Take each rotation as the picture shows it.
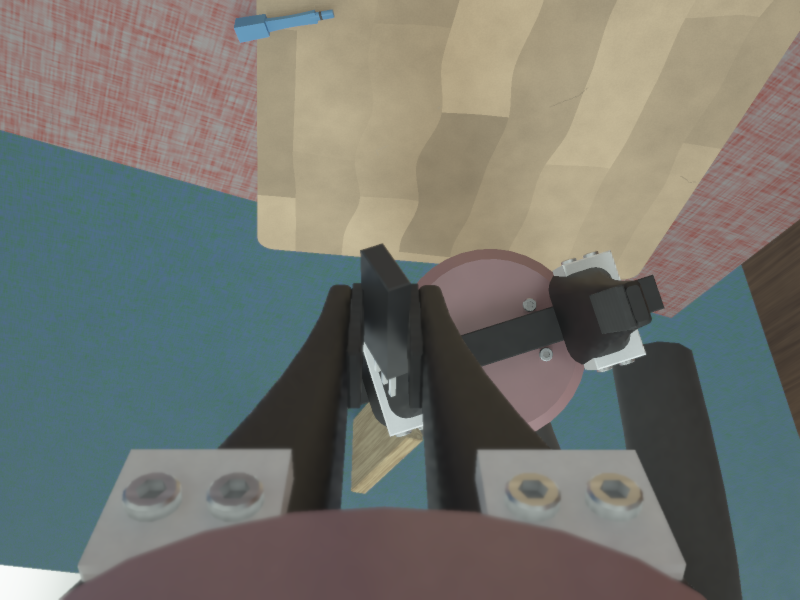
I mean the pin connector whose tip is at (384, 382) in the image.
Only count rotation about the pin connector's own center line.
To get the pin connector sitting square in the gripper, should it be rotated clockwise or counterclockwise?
clockwise
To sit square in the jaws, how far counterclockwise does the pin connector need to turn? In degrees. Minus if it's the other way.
-26
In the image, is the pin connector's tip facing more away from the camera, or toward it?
away
